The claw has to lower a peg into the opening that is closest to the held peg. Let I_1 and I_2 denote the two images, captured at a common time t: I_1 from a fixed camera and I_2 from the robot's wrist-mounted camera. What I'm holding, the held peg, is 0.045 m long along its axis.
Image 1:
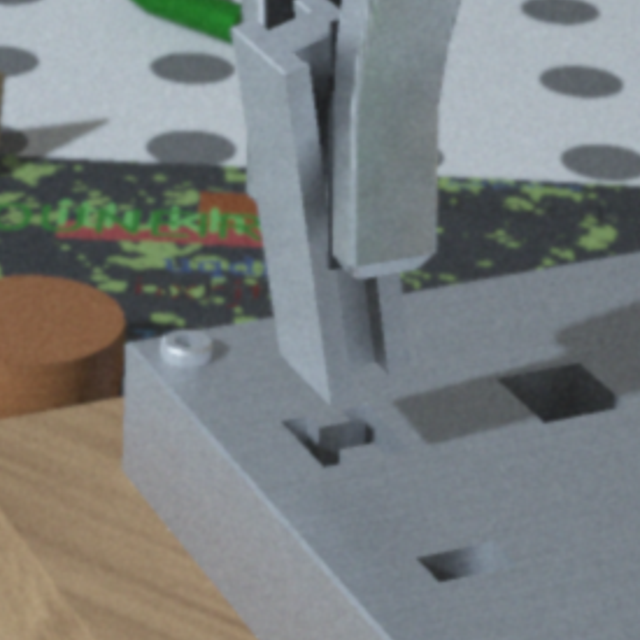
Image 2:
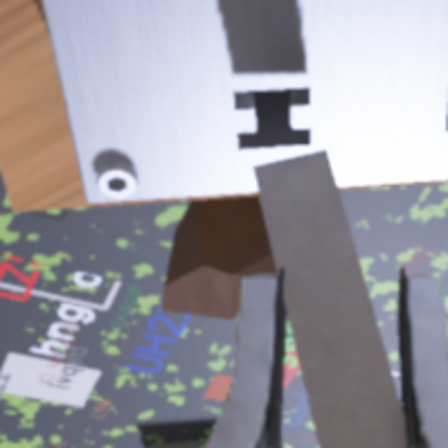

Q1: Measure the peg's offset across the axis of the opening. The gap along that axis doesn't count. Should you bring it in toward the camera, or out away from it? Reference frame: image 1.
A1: Out away from it
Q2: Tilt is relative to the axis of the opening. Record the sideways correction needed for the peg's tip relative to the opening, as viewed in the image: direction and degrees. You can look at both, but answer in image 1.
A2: Left, 8°
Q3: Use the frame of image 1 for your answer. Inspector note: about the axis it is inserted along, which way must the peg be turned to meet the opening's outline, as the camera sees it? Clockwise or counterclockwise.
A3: clockwise
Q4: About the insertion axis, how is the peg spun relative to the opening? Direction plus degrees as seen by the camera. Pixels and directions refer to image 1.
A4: CCW 6°
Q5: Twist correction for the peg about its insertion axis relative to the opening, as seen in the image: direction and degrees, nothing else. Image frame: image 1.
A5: clockwise 6°
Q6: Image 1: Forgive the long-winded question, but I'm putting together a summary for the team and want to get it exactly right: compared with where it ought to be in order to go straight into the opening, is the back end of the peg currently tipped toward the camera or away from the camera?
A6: Toward
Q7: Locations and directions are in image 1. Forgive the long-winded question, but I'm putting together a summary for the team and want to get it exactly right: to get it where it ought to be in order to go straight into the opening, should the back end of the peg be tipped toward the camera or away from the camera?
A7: Away
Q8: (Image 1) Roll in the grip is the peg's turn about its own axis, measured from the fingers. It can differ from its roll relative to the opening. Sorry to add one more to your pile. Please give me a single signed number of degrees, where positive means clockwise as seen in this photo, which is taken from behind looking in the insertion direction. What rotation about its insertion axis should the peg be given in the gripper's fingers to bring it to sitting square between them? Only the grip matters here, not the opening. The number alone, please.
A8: 3
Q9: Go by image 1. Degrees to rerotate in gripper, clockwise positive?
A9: +3°
